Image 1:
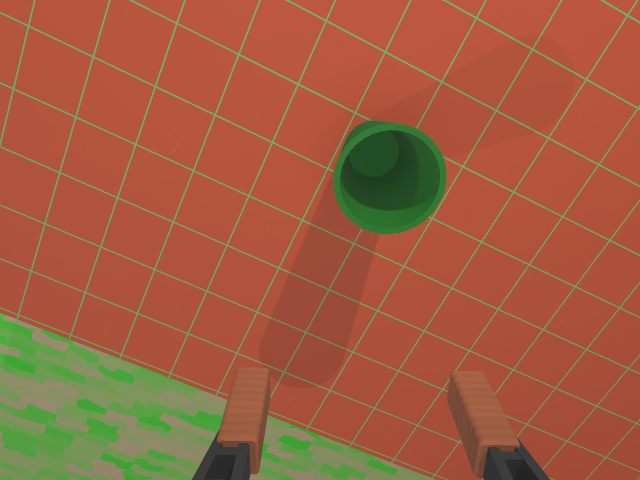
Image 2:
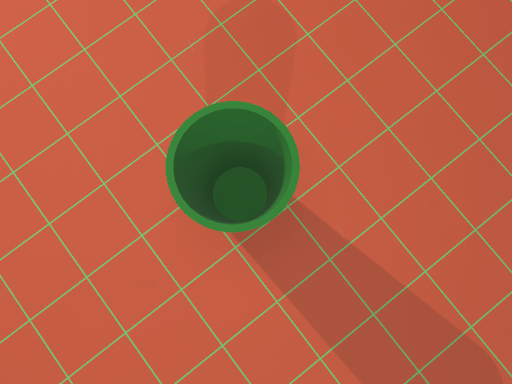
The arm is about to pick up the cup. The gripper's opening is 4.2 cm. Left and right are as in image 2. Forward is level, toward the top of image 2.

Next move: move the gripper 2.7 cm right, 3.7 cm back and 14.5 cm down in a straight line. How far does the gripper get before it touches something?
All the way
